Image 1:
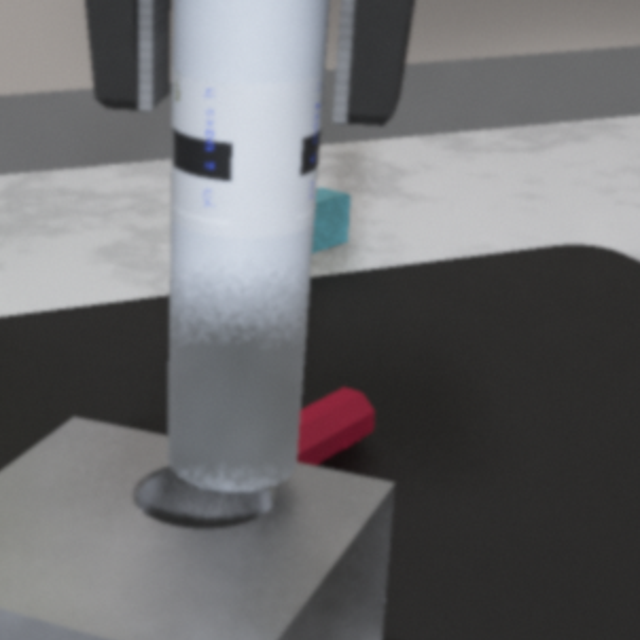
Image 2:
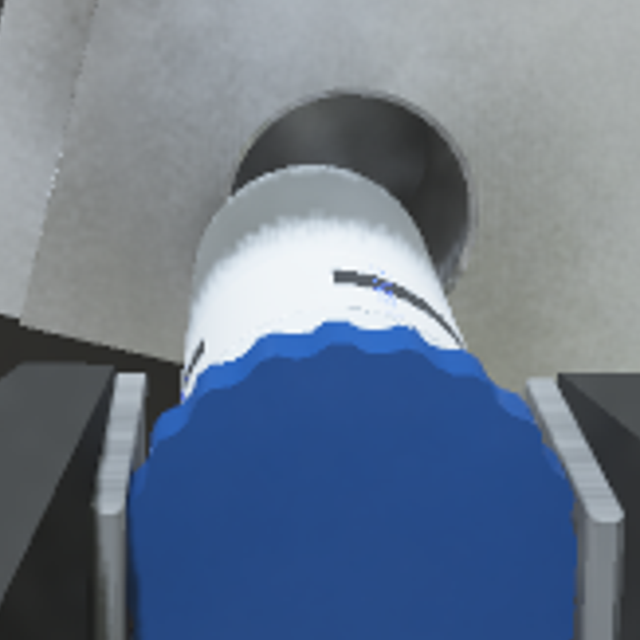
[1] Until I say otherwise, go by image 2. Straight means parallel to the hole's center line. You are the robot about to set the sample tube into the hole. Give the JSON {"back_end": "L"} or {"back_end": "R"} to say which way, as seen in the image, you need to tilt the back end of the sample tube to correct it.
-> {"back_end": "R"}
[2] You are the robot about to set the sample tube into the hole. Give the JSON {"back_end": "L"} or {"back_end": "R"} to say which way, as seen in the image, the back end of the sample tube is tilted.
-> {"back_end": "L"}
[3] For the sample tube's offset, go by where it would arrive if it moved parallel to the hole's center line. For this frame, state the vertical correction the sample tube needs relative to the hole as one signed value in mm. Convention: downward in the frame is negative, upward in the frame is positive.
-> +5.3 mm
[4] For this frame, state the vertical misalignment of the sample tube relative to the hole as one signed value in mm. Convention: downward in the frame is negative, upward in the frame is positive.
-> -5.3 mm
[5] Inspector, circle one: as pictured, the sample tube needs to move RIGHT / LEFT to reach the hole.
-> Right
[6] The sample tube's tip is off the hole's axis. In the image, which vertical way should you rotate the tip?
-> Up
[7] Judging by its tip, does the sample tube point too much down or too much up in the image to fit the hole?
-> down
